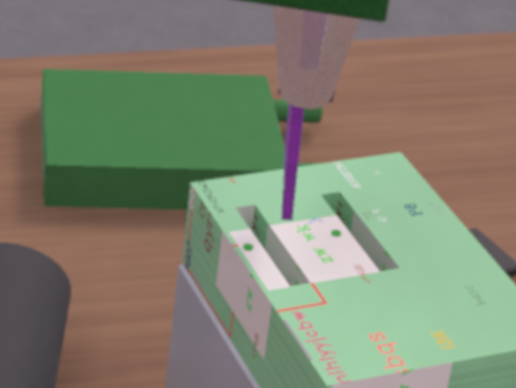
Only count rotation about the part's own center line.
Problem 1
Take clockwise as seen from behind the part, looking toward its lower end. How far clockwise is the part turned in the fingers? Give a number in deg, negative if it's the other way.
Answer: -5.2
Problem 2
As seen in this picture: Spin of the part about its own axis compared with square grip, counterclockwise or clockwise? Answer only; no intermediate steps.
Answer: Counterclockwise
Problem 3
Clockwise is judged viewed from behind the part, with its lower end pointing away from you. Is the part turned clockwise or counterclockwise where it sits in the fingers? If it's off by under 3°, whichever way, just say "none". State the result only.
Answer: Counterclockwise
